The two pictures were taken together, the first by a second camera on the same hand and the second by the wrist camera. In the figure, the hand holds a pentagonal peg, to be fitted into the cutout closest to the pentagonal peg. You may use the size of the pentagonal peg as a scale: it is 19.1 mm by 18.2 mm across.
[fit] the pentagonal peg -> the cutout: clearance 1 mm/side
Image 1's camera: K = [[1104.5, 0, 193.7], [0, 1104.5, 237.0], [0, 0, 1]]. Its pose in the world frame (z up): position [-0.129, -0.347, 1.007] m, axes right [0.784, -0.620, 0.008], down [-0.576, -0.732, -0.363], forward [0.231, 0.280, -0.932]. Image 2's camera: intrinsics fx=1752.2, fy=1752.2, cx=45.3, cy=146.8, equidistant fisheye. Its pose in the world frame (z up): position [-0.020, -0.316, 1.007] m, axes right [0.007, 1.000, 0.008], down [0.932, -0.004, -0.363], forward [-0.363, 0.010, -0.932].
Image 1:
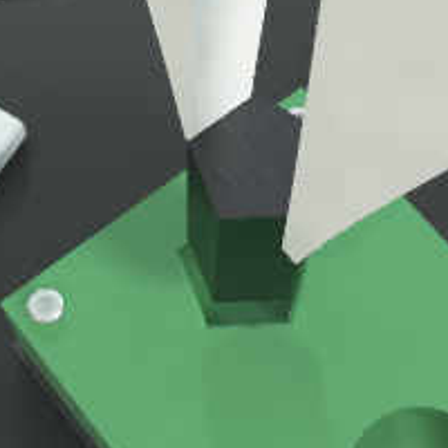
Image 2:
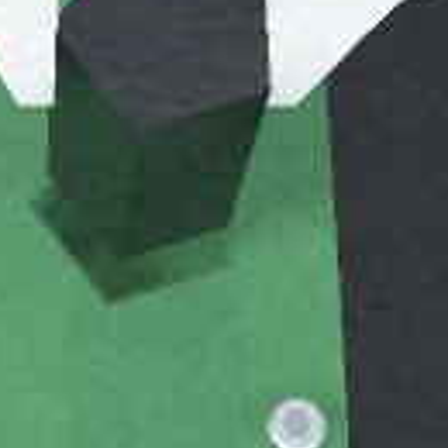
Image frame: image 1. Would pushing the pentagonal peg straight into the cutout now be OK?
Yes. It's lined up and straight, so guide it straight in.
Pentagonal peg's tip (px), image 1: [246, 253]
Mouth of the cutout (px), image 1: [244, 271]
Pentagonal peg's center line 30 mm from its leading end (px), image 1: [258, 176]
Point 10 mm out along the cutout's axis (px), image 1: [247, 250]
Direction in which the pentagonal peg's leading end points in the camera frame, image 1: [-0.01, 0.36, 0.93]
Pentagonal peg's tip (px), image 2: [145, 172]
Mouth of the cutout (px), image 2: [140, 200]
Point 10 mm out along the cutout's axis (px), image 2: [146, 167]
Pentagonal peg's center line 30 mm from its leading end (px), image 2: [166, 50]
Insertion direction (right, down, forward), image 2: [-0.01, 0.36, 0.93]
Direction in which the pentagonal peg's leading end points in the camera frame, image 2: [-0.01, 0.36, 0.93]
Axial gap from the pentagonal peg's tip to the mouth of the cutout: 8.5 mm
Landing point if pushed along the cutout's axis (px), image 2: [140, 200]
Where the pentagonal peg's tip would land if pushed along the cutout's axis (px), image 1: [244, 271]
